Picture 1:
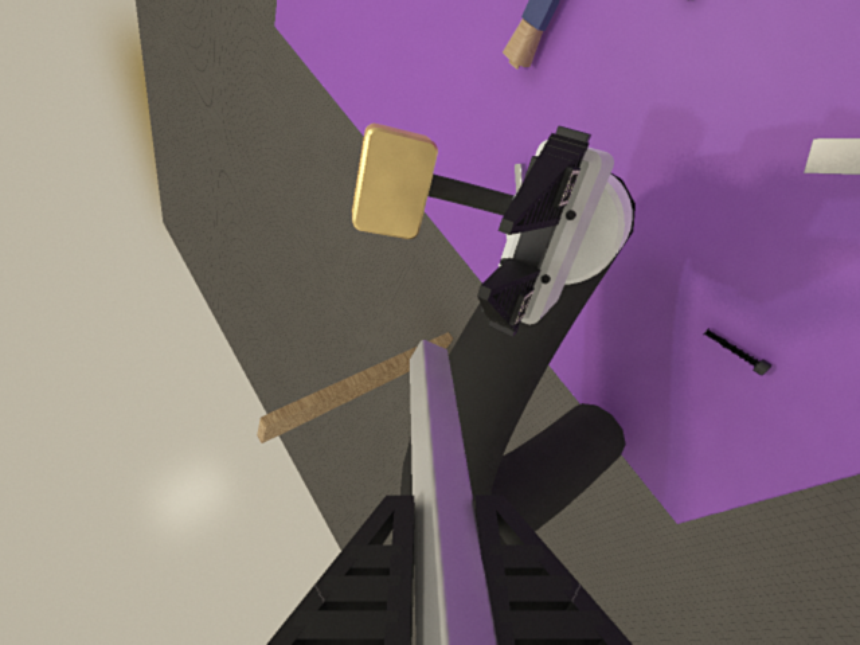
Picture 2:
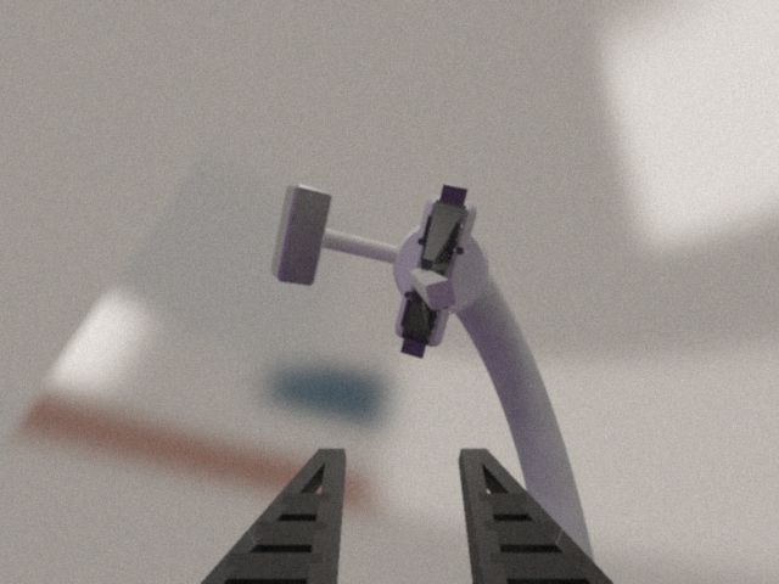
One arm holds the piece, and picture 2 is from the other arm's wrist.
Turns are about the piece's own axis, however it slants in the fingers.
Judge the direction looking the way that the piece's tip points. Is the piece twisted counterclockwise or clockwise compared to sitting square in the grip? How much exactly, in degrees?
28° clockwise
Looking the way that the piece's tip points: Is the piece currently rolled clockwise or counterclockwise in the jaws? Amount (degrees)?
28° clockwise
